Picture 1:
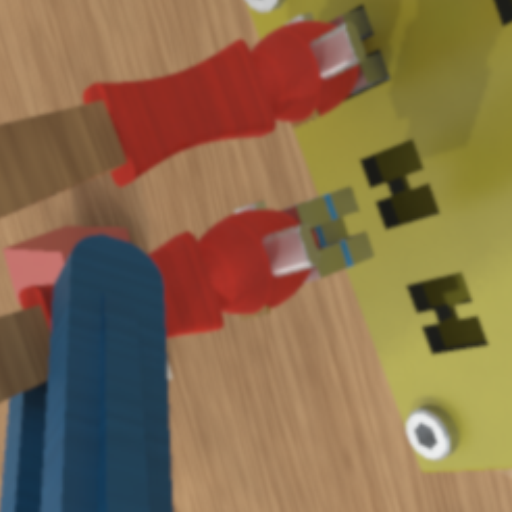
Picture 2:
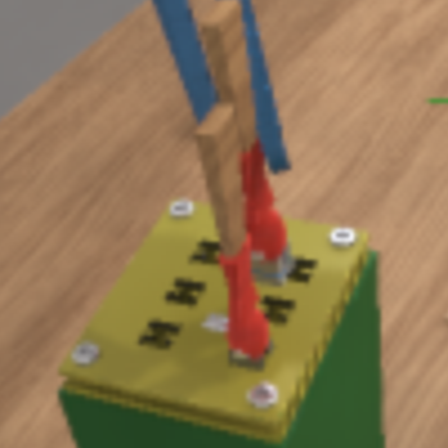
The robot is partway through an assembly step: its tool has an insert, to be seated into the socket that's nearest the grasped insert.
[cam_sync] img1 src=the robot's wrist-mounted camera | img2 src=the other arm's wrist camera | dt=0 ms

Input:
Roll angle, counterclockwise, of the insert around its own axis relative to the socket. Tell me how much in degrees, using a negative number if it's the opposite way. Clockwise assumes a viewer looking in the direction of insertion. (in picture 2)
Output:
-1
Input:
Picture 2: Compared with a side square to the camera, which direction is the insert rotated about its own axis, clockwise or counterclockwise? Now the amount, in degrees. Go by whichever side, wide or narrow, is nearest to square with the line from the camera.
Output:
Can't tell exactly from this view: somewhere between 59° clockwise and 12° clockwise. A closer look or another angle would help.
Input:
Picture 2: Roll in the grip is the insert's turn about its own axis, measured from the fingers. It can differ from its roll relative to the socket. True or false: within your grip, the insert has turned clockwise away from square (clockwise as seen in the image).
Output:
True
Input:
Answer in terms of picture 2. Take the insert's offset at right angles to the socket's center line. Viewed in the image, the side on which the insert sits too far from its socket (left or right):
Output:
Right
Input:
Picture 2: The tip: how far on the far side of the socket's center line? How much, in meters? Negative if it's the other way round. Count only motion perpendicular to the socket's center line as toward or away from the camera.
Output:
0.0016
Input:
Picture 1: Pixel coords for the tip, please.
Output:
[338, 228]
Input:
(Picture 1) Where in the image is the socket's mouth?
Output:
[398, 185]
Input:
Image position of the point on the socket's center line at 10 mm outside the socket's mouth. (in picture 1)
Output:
[335, 212]
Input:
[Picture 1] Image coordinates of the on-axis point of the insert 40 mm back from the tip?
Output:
[36, 343]
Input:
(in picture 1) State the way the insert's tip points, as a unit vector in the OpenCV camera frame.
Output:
[0.81, -0.32, 0.50]
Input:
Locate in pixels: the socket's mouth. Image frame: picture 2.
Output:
[274, 310]
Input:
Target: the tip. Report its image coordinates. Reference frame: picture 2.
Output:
[273, 274]
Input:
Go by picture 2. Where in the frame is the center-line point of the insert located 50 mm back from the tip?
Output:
[238, 102]
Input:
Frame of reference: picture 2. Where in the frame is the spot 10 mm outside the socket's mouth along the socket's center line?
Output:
[271, 280]
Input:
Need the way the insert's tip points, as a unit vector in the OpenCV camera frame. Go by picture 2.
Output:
[0.12, 0.69, 0.71]
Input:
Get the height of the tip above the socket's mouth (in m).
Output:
0.0104 m
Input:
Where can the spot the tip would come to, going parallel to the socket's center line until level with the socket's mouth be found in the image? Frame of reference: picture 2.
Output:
[277, 305]
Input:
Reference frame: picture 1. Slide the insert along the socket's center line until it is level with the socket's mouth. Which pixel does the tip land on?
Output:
[404, 200]
